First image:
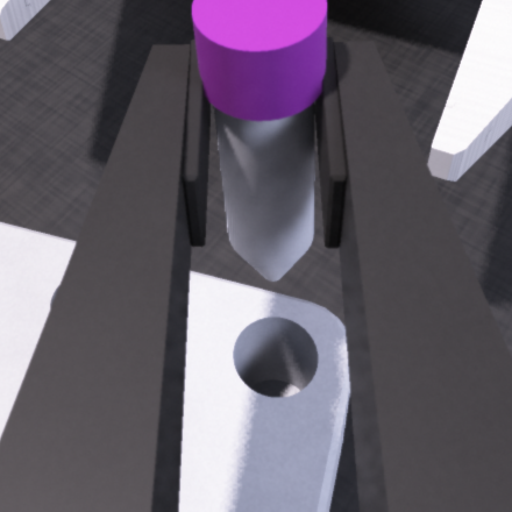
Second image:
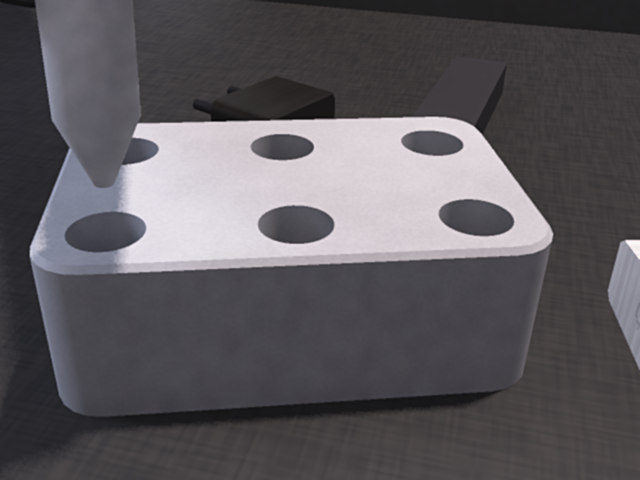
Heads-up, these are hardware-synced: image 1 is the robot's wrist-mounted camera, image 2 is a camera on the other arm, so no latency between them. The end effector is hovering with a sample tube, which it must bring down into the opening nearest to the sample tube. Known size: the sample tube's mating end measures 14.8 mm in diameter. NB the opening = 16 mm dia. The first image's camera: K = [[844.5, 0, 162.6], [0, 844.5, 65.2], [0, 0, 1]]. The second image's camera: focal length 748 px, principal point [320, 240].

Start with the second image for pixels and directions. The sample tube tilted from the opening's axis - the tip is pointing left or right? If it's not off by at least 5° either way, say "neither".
neither
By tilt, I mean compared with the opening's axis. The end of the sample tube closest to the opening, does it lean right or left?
It leans left.
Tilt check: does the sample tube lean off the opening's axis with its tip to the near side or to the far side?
Far side
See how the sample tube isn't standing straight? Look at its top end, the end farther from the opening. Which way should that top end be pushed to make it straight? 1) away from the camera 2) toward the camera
1
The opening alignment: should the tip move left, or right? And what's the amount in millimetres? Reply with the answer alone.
Left, 0.9 mm
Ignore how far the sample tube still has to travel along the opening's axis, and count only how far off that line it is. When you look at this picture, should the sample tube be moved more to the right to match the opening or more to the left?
left
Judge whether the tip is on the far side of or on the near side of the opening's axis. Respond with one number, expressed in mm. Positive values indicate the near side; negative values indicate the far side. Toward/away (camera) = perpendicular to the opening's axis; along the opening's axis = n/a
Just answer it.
8.8
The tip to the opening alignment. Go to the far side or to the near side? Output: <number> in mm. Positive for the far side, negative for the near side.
8.8
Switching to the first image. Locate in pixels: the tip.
[272, 272]
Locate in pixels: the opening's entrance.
[275, 355]
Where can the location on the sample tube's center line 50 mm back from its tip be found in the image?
[262, 79]
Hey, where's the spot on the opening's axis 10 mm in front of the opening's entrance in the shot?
[275, 330]
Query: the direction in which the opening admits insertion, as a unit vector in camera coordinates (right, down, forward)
[0.09, 0.70, 0.71]
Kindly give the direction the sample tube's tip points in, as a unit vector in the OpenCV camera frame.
[0.12, 0.72, 0.68]
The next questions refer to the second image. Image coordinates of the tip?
[104, 183]
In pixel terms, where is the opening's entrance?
[106, 231]
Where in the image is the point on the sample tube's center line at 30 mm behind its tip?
[86, 18]
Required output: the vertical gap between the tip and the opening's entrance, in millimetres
15.1 mm
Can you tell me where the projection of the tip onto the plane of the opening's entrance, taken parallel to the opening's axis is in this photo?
[114, 252]
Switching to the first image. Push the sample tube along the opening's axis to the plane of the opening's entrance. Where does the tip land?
[273, 313]
